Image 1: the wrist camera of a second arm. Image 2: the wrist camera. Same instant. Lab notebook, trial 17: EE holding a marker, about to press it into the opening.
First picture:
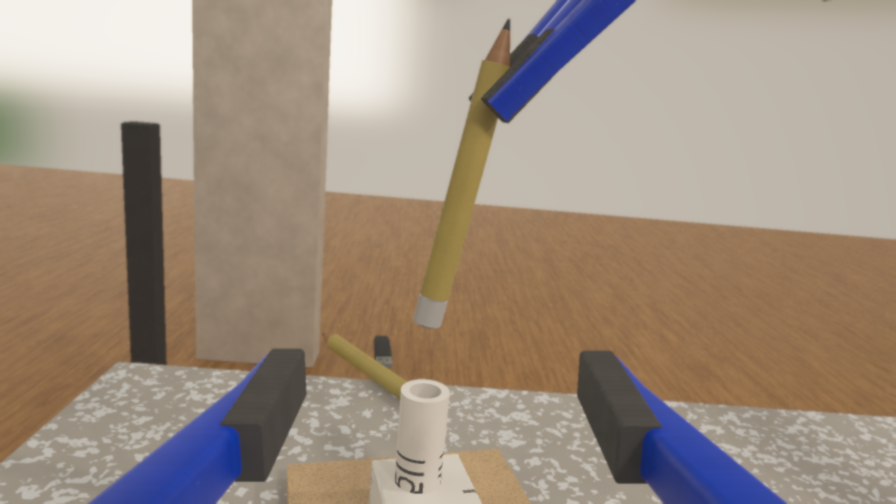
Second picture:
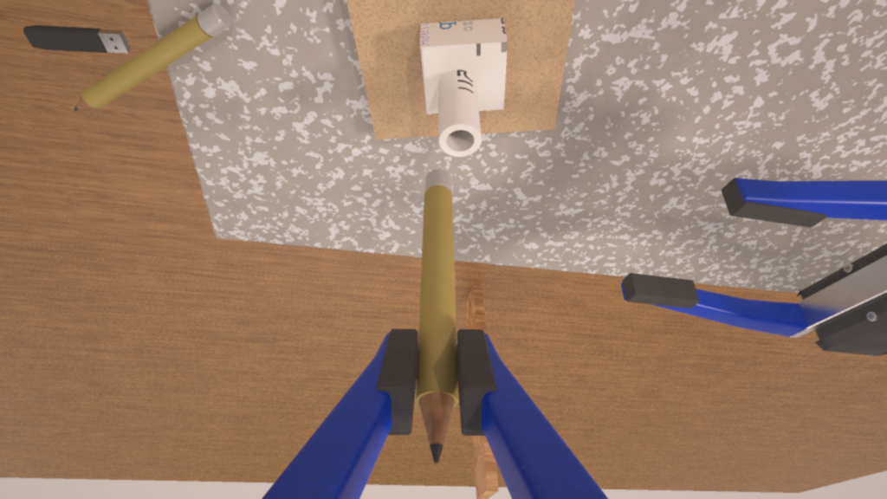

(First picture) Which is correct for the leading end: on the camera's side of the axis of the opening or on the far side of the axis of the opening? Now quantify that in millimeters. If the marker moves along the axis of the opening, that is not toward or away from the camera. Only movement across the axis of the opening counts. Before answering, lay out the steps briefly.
The first picture: leading end at (426, 324), opening at (425, 390)
The second picture: leading end at (438, 179), opening at (460, 141)
Let g be the gap along the axis, d the offset away from the first picture's camera, and s the offset to the right in the first picture
s ≈ -2.1 mm
In the first picture it looks 28.9 mm out along the axis: 0.89 g + 0.46 d = 28.9
In the second picture it looks -11.3 mm across the axis (right is positive): -0.96 d + 0.28 s = -11.3
Solving: g = 26.7 mm, d = 11.2 mm
Answer: 11.2 mm to the far side
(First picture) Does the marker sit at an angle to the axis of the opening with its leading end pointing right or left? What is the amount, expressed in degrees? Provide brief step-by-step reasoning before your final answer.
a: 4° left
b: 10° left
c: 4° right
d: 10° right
Leading end at (426, 324)
50 mm back along its center line: (455, 216)
If it were straight, that would be at (435, 214)
The difference has a component of 20.0 px right
At about 2.34 px/mm, that's 20.0 / 2.34 = 8.5 mm
Its rear end leans asin(8.5 / 50) = 10° that way, so its leading end points left
Answer: b
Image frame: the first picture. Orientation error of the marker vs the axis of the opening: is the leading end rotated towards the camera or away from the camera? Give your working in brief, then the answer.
If it were straight, the marker would be seen about 69° from end-on
It's seen about 72° from end-on
Its rear end leans 72 - 69 = 3° away from the camera, so its leading end points towards the camera
Answer: towards
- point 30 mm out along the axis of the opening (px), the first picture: (431, 326)
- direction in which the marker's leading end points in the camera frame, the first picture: [-0.26, 0.95, 0.19]
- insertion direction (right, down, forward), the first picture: [-0.09, 0.96, 0.25]
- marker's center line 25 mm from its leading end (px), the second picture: (438, 213)
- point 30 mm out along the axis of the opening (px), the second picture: (462, 184)
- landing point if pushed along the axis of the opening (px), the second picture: (437, 140)
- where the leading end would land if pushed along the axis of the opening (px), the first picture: (421, 378)
